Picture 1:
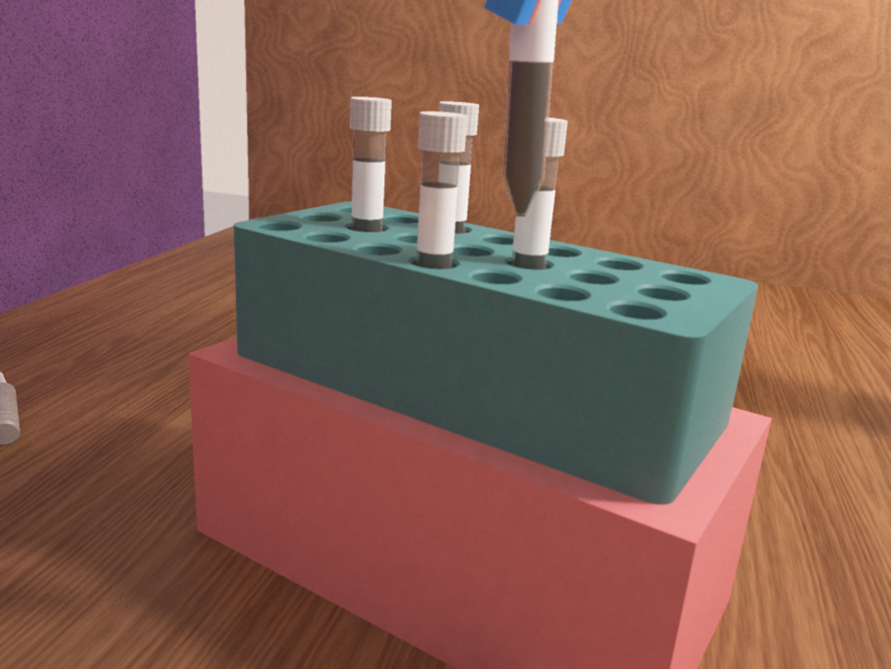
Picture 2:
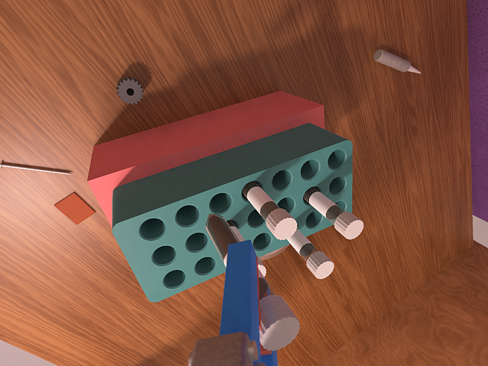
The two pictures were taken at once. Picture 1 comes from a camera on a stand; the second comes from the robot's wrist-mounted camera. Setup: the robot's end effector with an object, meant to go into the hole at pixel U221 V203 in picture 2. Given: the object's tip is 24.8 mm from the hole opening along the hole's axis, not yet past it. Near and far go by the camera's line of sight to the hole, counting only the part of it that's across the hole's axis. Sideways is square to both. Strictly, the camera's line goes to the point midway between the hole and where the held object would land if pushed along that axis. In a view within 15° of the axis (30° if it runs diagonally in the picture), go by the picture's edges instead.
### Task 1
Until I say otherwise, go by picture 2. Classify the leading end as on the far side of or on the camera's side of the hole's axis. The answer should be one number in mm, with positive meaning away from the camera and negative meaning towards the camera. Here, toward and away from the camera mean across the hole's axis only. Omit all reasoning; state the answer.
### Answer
-13.2
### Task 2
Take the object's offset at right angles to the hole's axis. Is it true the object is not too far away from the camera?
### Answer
Yes
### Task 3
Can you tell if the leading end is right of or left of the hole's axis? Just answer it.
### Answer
left
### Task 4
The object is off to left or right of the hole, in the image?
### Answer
Left
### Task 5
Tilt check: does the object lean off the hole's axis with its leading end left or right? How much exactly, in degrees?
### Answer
1 deg left
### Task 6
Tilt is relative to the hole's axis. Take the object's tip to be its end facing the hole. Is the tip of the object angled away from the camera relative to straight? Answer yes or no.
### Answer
yes
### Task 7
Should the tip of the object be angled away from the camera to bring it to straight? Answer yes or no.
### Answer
no
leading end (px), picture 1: (520, 215)
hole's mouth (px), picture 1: (495, 276)
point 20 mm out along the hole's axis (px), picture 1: (500, 218)
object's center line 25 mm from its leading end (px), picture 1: (526, 133)
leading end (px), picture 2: (210, 215)
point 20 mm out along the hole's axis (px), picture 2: (230, 217)
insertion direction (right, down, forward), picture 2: [-0.37, -0.42, 0.83]
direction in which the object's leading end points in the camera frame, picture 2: [-0.38, -0.38, 0.84]
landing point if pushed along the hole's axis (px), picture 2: (201, 197)
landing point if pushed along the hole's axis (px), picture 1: (513, 291)
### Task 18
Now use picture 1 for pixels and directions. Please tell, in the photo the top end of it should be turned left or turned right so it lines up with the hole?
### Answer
right
